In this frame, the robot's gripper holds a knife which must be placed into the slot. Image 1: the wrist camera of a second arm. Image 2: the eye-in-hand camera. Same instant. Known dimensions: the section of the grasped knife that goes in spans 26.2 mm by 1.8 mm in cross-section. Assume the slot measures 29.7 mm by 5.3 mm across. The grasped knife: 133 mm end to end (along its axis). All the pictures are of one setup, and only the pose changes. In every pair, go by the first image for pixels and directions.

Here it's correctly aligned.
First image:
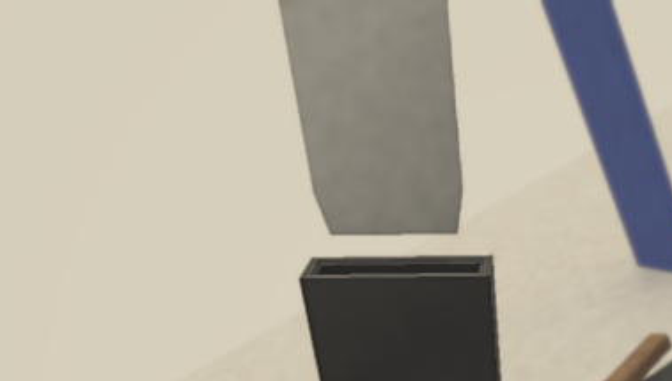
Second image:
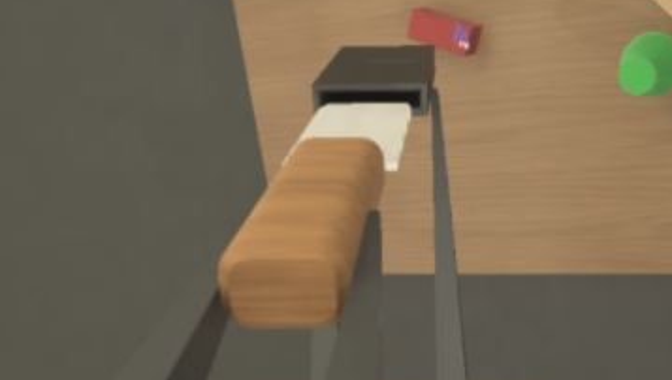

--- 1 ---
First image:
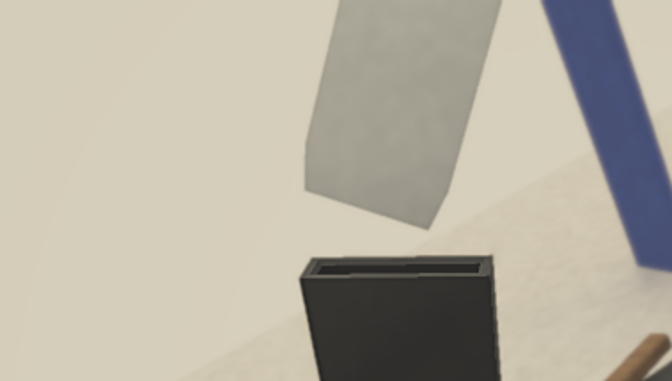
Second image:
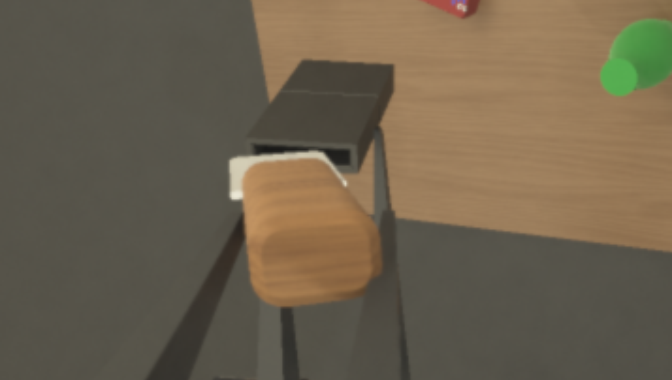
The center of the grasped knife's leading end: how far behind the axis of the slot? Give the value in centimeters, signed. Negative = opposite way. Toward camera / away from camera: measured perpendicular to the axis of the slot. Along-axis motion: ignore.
0.51
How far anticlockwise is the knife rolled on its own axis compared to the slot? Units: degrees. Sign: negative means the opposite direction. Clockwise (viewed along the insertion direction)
3
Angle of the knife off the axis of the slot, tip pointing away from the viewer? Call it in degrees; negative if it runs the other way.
-15
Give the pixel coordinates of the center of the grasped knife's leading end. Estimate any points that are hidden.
(367, 211)

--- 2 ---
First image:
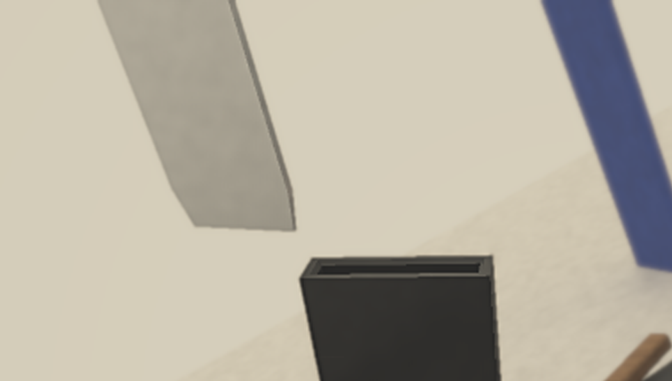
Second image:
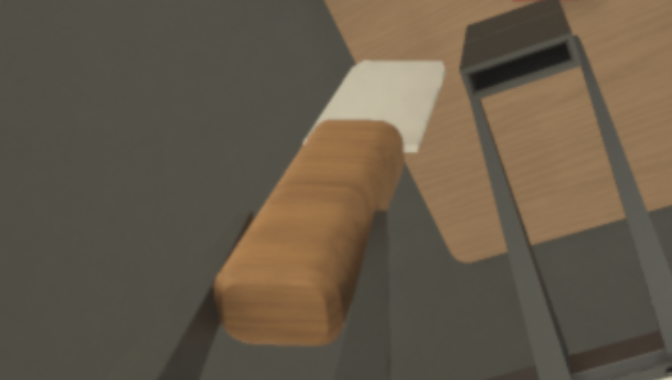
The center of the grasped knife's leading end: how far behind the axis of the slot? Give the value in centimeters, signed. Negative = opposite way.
2.13
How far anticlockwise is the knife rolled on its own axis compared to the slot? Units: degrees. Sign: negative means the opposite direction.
-18
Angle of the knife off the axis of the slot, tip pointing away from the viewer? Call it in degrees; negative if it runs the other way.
2
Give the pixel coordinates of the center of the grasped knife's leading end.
(244, 228)

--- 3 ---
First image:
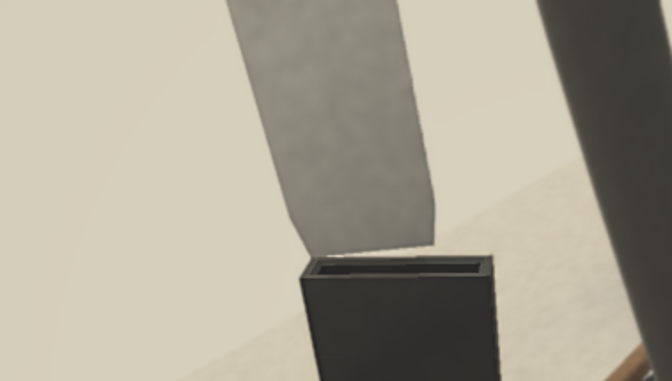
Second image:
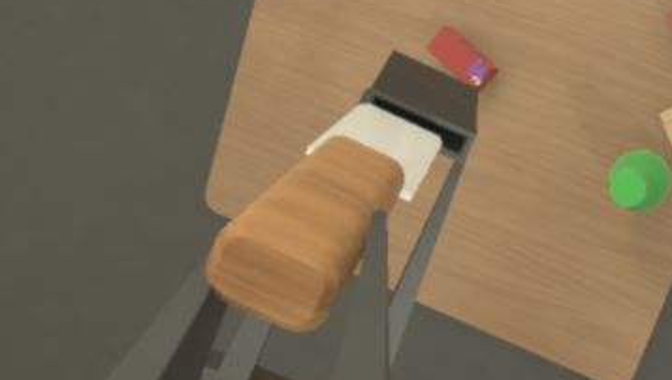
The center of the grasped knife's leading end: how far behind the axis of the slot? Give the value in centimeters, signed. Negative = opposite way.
0.12
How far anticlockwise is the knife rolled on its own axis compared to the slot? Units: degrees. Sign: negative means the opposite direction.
0
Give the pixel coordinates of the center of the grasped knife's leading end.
(372, 251)

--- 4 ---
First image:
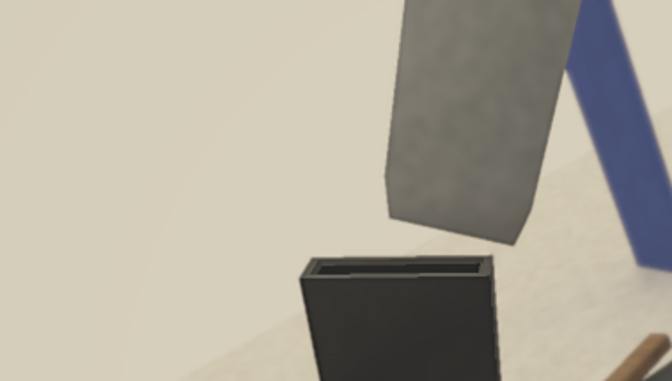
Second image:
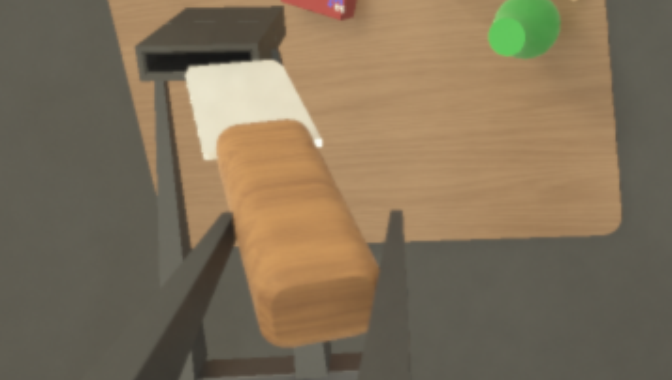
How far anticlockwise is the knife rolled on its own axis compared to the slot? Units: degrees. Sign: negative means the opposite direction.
0
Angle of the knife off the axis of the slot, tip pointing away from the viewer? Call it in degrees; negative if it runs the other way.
8
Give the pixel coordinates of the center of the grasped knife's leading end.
(452, 232)
